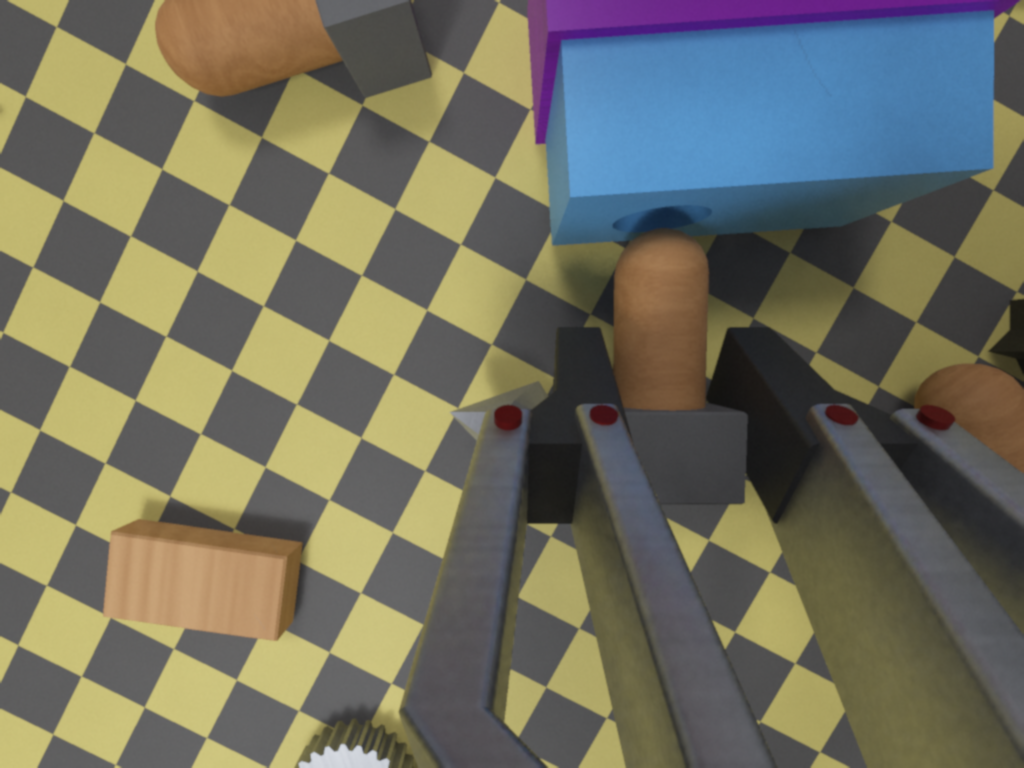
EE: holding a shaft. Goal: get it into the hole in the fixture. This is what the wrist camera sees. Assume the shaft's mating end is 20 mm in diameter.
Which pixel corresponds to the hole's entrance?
(660, 220)

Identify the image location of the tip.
(661, 230)

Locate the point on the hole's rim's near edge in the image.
(660, 207)

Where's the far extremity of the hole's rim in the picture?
(661, 230)

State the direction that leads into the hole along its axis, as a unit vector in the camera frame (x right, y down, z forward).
[-0.07, -1.00, -0.07]

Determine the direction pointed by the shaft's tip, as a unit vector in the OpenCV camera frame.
[0.00, -1.00, -0.06]

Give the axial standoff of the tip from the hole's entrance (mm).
2 mm

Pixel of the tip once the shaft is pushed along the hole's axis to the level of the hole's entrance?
(660, 220)

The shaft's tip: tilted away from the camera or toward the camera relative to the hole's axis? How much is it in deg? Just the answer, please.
away, 1 degree
